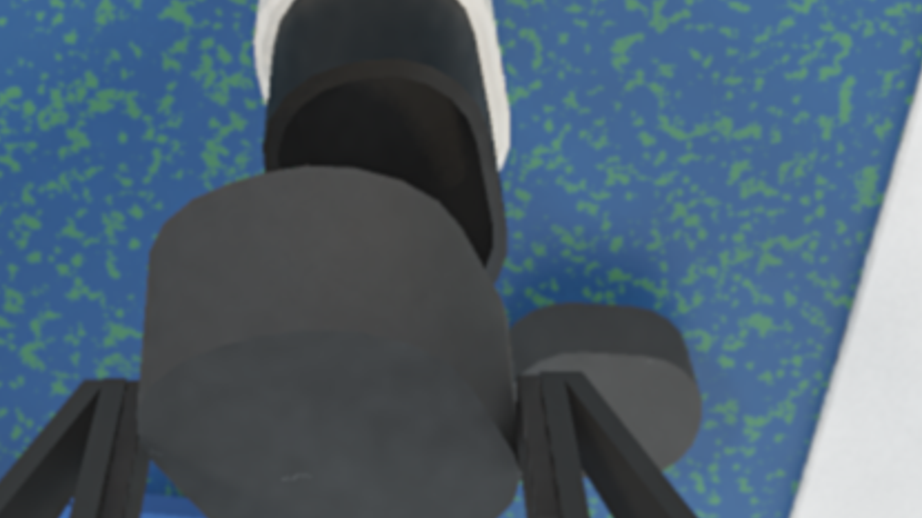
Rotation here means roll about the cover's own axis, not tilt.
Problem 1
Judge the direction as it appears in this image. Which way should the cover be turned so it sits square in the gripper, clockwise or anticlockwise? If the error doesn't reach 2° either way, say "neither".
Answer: Clockwise
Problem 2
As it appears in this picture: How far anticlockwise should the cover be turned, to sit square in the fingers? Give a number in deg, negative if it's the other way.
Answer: -21
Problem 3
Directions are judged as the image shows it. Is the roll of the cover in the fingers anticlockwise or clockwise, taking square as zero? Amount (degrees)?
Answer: 21° anticlockwise
